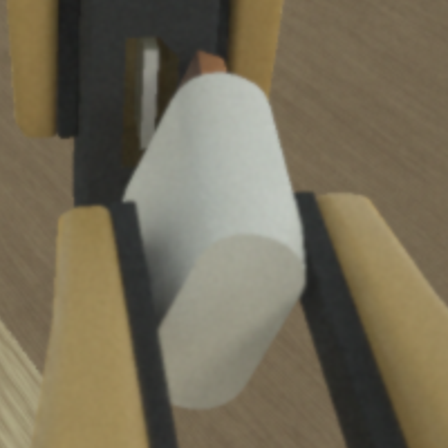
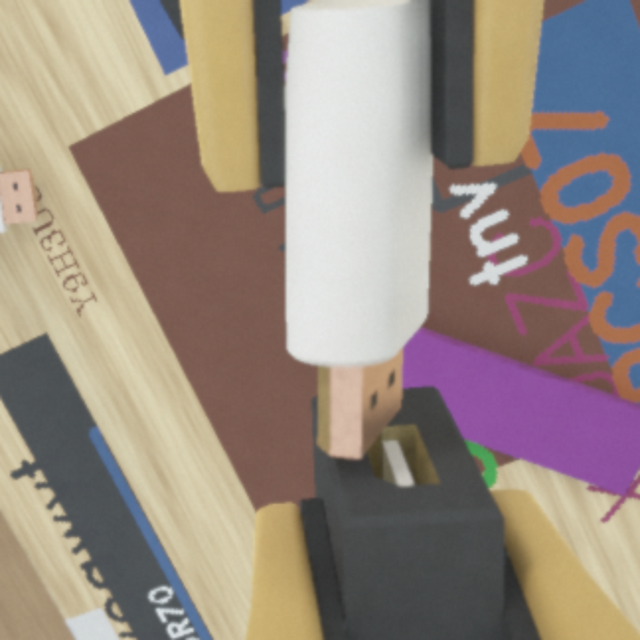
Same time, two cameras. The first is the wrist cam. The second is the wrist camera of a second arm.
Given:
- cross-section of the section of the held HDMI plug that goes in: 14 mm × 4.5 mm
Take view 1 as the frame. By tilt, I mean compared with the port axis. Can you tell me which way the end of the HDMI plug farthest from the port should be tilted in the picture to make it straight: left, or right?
Right
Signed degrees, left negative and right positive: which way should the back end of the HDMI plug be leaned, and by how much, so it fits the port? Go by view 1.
+2.3°
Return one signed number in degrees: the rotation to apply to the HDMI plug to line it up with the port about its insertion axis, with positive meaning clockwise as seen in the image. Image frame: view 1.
-21.8
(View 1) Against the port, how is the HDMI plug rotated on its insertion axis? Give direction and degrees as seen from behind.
Clockwise 21.8°
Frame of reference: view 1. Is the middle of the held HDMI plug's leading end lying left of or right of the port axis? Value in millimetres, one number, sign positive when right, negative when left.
+3
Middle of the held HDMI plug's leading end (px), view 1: [188, 115]
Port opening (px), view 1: [150, 103]
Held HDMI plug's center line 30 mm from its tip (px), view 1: [213, 275]
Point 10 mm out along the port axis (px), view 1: [159, 149]
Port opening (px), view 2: [397, 454]
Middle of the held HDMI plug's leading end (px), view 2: [357, 431]
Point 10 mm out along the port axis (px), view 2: [396, 350]
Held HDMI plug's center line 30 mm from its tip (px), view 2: [362, 93]
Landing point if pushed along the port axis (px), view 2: [358, 456]
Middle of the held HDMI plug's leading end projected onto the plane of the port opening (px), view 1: [185, 104]
